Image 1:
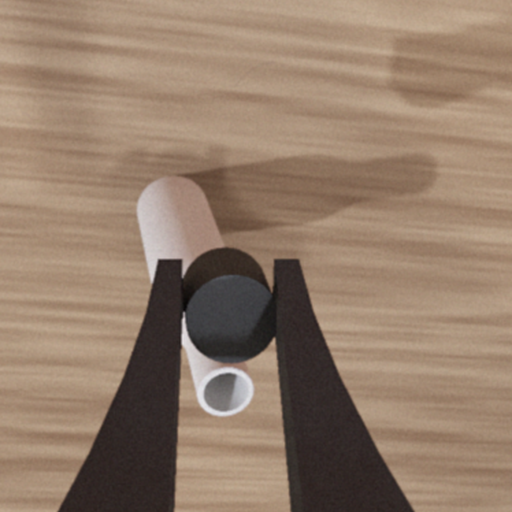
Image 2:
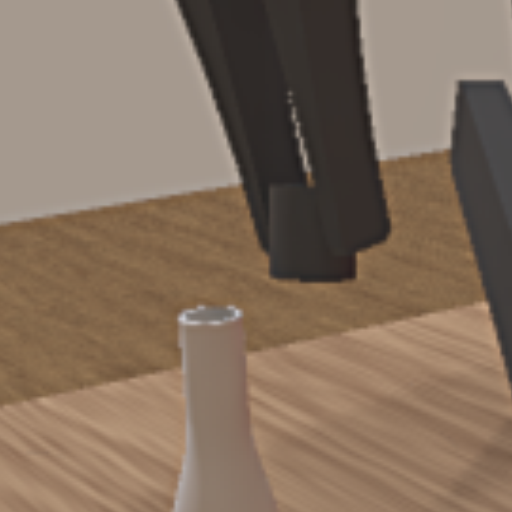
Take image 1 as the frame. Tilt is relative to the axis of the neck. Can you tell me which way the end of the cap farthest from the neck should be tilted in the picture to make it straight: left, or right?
Right
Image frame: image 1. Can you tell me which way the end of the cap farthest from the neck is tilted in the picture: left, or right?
Left
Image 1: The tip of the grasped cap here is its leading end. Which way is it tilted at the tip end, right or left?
right
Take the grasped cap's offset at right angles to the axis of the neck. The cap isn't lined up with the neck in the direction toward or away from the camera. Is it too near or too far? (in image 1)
Too near
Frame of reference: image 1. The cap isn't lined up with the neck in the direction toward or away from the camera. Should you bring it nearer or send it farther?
Farther
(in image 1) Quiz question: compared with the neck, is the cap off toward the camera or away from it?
Toward it
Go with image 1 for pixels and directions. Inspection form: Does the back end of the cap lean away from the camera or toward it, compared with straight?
The back end leans 10° toward the camera.
